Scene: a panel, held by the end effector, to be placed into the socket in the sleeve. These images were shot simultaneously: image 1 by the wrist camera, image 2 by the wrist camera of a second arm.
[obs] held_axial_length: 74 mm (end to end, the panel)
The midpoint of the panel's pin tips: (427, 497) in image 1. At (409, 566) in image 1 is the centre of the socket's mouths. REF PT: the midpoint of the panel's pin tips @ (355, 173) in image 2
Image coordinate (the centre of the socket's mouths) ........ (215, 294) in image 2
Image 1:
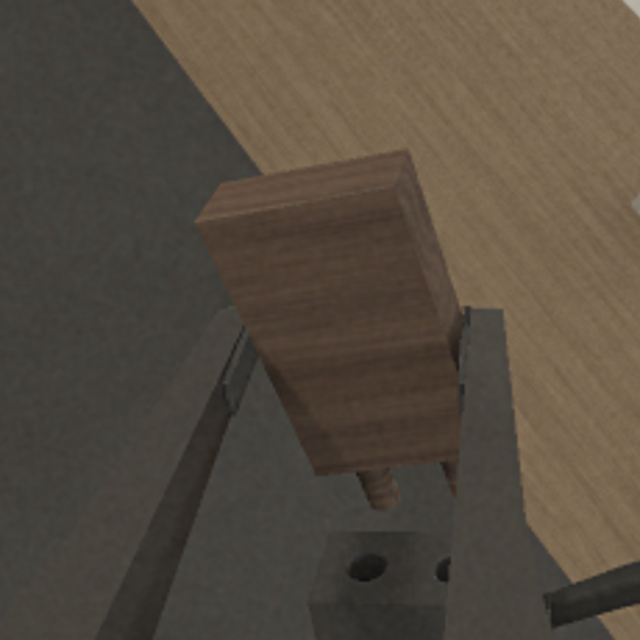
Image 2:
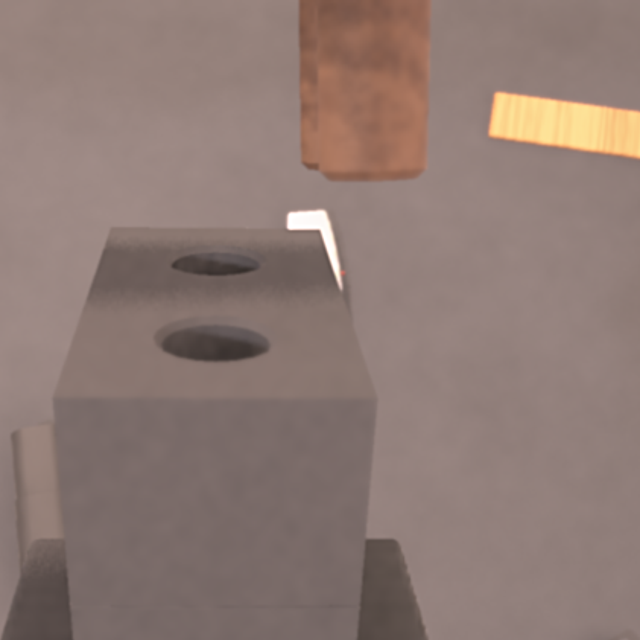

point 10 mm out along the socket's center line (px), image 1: (404, 531)
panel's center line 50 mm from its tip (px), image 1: (349, 301)
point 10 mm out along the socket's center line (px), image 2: (216, 165)
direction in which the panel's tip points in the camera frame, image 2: [0.03, 0.95, 0.31]
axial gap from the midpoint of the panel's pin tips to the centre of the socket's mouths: 10.2 mm
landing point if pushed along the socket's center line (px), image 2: (346, 309)
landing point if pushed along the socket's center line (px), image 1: (431, 532)
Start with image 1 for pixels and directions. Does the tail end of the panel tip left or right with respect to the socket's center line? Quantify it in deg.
left, 11 degrees
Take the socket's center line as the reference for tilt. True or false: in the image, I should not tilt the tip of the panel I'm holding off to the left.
False
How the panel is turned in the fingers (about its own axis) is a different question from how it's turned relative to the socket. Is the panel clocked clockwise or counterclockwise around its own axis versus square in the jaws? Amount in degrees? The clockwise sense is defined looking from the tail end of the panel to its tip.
clockwise, 5 degrees
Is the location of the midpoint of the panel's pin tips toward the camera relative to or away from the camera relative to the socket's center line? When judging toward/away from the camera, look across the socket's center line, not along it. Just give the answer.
away
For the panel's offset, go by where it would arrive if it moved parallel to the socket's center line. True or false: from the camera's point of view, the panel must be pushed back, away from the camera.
False
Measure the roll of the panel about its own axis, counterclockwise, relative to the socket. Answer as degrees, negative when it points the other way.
-1
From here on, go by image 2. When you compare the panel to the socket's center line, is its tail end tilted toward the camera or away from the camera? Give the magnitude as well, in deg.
away, 10 degrees
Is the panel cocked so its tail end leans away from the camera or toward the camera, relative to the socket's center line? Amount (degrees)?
away, 10 degrees
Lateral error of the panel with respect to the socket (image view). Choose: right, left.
Right
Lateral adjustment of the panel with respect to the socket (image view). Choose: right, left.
Left
